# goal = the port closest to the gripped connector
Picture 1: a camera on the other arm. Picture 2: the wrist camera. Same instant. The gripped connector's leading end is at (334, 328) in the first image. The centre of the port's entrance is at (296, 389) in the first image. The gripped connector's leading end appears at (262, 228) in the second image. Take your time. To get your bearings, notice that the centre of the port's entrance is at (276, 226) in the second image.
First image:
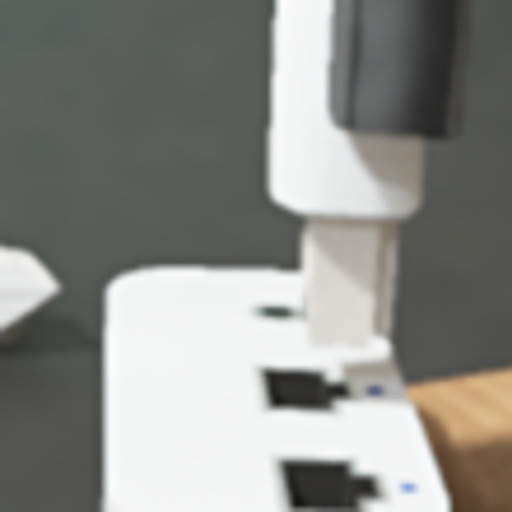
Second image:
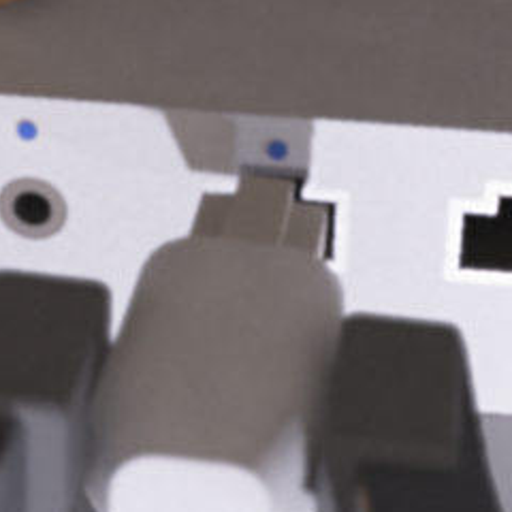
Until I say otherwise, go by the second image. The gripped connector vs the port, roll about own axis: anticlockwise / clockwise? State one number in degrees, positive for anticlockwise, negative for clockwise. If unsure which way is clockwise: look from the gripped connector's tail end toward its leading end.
-3

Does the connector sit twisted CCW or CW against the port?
It sits twisted 3° CW.

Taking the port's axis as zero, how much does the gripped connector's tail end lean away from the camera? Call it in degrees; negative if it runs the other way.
0

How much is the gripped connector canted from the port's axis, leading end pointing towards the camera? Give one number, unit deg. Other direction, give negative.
0

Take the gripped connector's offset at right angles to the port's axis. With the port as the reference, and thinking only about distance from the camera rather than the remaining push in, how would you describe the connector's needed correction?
Further from the camera

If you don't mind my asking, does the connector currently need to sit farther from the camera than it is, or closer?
farther
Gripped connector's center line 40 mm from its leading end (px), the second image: (196, 489)
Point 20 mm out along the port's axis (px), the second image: (250, 335)
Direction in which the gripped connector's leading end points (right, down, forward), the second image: [0.02, -0.50, 0.86]
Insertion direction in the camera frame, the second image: [0.02, -0.50, 0.86]
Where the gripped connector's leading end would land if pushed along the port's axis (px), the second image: (271, 193)
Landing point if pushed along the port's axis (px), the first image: (330, 388)

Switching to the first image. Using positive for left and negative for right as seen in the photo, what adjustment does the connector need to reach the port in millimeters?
+3.6 mm

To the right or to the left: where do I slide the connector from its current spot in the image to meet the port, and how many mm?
To the left, 3.6 mm
